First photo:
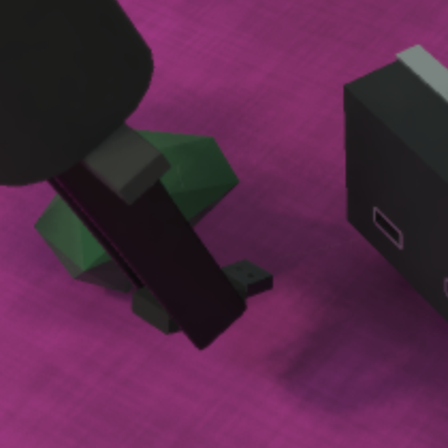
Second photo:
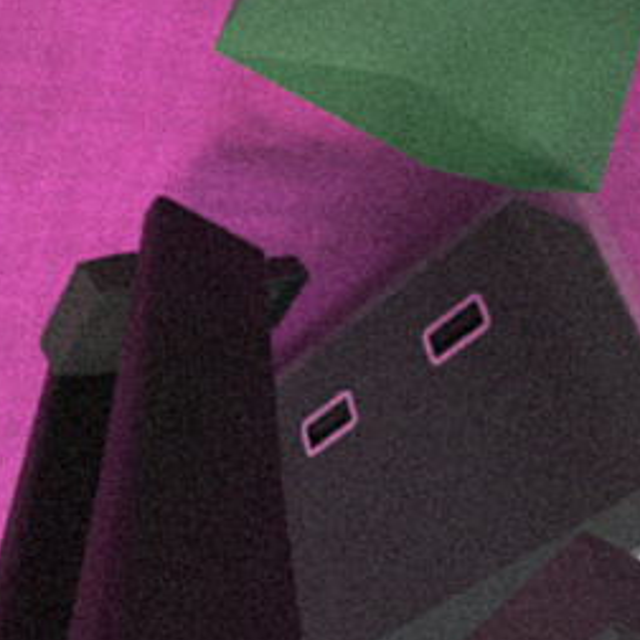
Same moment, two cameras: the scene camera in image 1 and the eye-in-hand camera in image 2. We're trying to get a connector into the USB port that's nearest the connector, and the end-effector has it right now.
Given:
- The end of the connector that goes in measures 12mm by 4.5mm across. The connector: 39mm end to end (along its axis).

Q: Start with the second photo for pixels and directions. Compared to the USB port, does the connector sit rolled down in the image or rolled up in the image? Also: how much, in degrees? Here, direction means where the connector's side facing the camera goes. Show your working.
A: Across its leading end, its midline runs from (279, 281) to (294, 302)
Matched to the USB port, that would run from (280, 279) to (293, 304)
So it's rolled about 11° up in the image
Answer: up, 11 deg
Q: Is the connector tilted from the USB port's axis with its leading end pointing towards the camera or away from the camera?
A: away
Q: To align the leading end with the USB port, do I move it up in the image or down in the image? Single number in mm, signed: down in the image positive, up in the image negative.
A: -2.4
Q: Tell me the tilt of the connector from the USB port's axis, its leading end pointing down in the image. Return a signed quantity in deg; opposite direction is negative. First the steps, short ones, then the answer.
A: Leading end at (286, 292)
30 mm back along its center line: (125, 312)
If it were straight, that would be at (123, 242)
The difference has a component of 65.7 px down in the image
At about 7.4 px/mm, that's 65.7 / 7.4 = 8.9 mm
Its tail end leans asin(8.9 / 30) = 17° that way, so its leading end points up in the image
Answer: -17
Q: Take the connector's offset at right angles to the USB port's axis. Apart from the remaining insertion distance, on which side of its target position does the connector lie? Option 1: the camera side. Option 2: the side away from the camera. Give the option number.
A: 1
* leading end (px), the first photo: (259, 273)
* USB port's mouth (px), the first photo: (387, 227)
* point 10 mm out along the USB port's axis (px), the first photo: (359, 242)
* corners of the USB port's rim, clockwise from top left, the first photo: (375, 208), (400, 234), (400, 246), (375, 221)
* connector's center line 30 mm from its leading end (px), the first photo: (176, 303)
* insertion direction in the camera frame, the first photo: [0.83, -0.38, 0.41]
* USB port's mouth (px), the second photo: (455, 329)
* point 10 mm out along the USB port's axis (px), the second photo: (416, 316)
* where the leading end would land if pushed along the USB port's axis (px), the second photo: (472, 348)
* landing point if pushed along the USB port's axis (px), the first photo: (383, 211)
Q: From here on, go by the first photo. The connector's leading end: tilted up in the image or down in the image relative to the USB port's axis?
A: down
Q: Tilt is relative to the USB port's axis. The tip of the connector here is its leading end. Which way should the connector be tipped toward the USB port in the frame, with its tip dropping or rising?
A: rising
